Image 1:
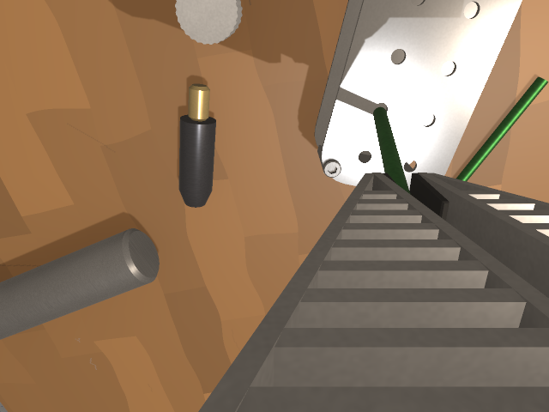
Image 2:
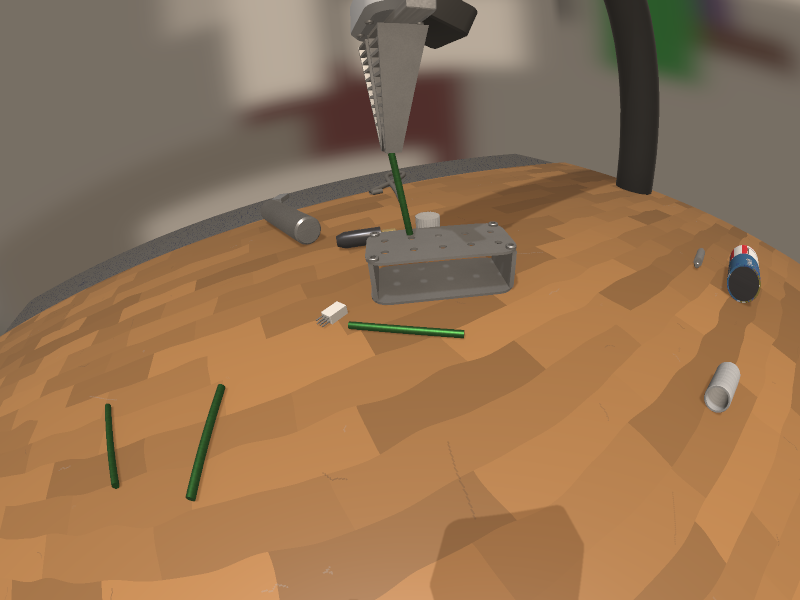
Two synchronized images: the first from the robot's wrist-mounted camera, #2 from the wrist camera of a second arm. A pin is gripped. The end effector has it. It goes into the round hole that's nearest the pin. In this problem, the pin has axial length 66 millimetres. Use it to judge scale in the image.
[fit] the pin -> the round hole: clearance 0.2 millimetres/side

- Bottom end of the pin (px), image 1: (379, 113)
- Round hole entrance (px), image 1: (380, 109)
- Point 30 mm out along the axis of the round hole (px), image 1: (406, 133)
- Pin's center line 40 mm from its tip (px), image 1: (391, 162)
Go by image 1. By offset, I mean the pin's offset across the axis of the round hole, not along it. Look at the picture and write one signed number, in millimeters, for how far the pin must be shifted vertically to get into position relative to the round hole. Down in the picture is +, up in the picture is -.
-1 mm
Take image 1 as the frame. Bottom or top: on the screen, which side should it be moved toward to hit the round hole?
top
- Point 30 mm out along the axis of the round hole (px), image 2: (408, 195)
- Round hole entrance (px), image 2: (411, 238)
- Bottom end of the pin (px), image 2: (410, 234)
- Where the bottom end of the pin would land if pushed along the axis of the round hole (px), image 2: (410, 237)
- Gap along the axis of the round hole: 2 mm
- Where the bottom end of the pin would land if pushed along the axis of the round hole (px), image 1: (378, 111)
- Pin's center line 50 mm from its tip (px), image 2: (393, 161)
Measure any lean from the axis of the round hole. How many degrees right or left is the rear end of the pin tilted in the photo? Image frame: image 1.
8.4° left.
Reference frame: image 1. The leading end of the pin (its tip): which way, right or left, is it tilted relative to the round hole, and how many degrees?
Right, 8.4°
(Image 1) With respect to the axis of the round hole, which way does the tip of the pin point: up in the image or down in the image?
Up
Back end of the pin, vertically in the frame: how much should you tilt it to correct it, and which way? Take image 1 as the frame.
5.4°, up
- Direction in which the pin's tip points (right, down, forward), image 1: [0.15, -0.53, 0.84]
